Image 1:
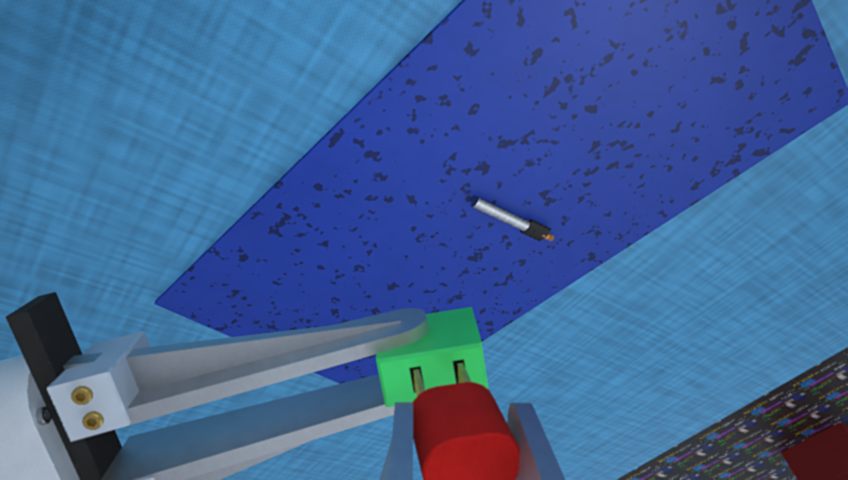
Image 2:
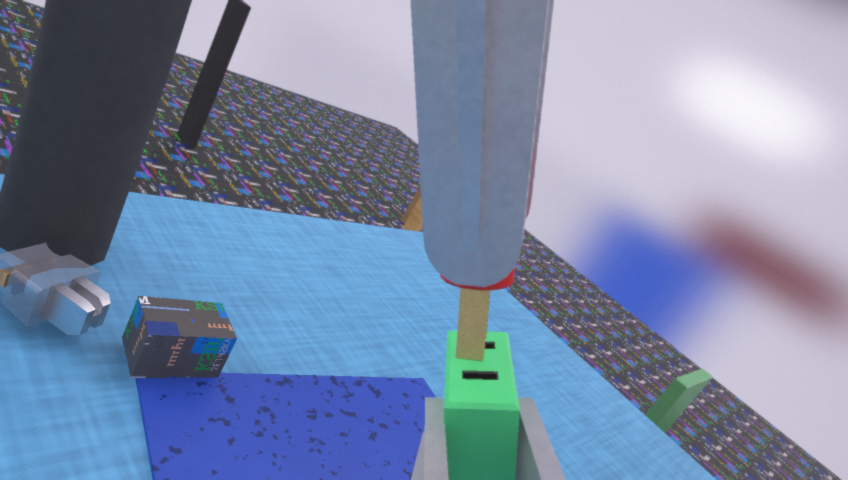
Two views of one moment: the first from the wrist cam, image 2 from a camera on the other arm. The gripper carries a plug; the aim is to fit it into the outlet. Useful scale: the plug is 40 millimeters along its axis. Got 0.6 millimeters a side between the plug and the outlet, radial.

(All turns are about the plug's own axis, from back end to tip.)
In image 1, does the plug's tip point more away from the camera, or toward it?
Away

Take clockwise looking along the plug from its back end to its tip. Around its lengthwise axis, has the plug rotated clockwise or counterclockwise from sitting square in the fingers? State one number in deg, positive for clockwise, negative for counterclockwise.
-4

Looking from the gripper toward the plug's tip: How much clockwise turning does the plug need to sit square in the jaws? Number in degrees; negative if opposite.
4
